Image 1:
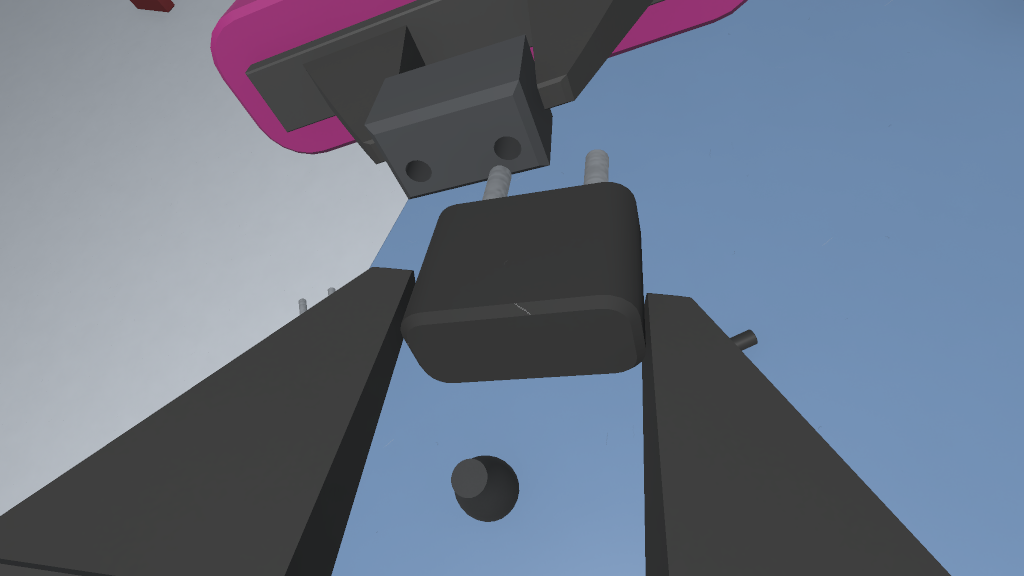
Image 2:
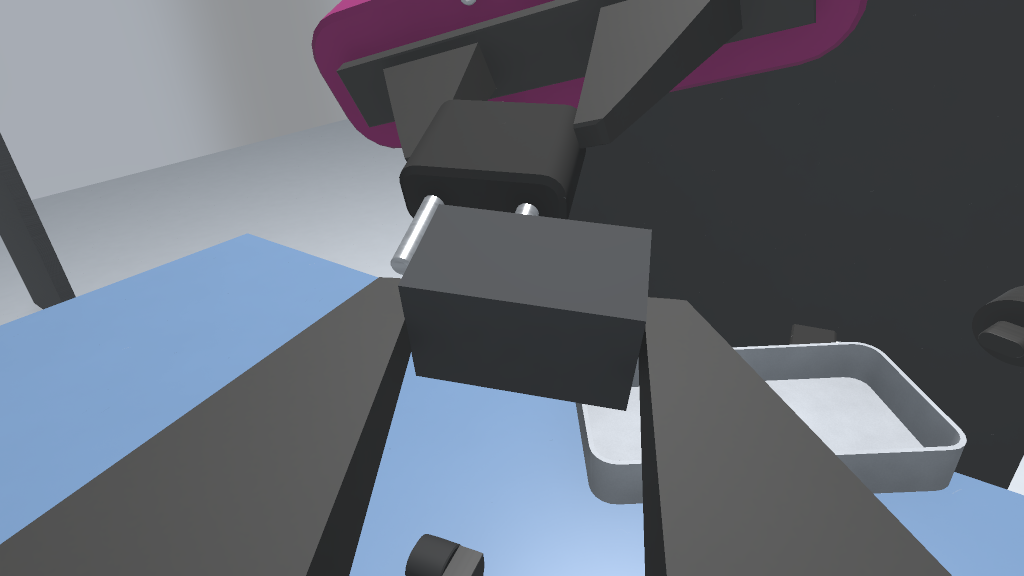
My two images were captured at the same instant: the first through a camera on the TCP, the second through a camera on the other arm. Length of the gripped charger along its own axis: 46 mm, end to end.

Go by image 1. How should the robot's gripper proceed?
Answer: Swing the gripped charger's tail end 3° right and 2° away from the camera, pivoting on its tip. Twist it 4° counterclockwise, as seen from its tail end. Shift the gripped charger 16.6 mm left and 2.6 mm away from the camera. Then push it straight in.
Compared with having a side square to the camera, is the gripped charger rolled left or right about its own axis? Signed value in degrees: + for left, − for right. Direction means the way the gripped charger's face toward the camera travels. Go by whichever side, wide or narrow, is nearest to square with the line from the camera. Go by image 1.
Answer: +20
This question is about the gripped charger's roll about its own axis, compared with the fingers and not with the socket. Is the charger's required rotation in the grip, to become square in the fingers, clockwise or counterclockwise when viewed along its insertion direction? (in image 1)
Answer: Clockwise
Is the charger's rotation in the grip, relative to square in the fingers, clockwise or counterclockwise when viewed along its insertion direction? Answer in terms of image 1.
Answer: Counterclockwise
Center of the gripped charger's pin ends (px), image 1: (547, 166)
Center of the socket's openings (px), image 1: (462, 160)
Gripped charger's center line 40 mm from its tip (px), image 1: (524, 319)
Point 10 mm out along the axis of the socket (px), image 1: (454, 192)
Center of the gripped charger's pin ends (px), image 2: (451, 274)
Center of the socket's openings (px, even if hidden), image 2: (542, 268)
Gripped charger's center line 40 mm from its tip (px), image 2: (507, 144)
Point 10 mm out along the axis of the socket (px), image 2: (551, 230)
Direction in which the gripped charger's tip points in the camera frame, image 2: [-0.24, 0.72, -0.65]
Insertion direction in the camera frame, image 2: [-0.21, 0.68, -0.70]
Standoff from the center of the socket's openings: 1.2 mm
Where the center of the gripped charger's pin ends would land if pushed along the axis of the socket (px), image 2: (449, 278)
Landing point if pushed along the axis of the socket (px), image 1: (548, 162)
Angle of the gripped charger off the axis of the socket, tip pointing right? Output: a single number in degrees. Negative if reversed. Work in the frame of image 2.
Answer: -1
